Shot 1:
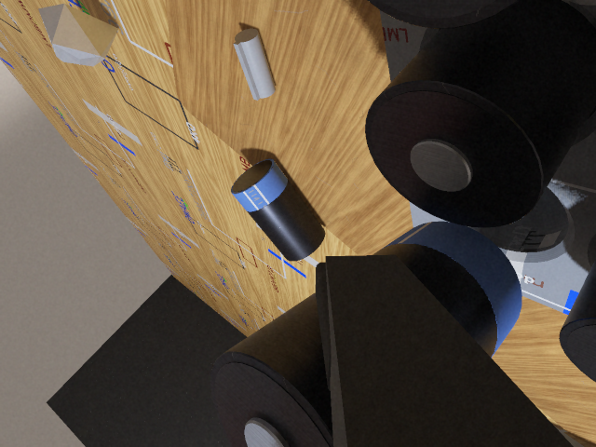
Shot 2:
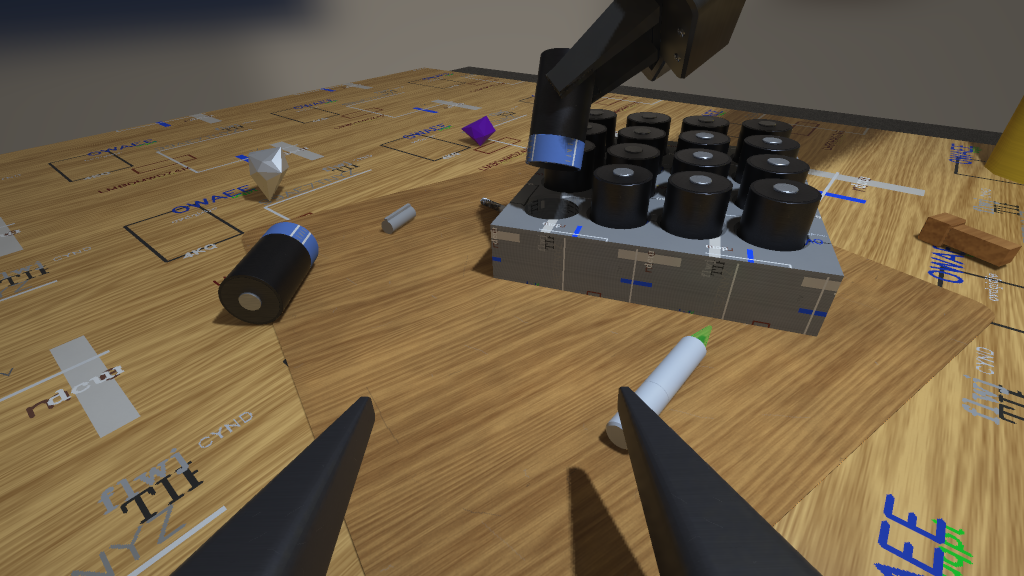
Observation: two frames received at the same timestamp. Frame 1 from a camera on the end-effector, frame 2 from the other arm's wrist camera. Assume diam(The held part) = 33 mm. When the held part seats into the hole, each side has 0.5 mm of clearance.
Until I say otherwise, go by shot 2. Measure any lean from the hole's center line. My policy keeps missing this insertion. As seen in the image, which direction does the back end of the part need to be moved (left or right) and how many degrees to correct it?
Left, 7.3 degrees
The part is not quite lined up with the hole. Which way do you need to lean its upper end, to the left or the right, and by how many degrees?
To the left, 7.3°
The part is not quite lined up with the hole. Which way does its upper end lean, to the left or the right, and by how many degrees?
To the right, 7.3°
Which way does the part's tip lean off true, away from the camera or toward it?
Toward
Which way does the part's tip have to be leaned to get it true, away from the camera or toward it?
Away
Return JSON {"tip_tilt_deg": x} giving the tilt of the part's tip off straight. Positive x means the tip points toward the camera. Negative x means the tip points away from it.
{"tip_tilt_deg": 27.0}
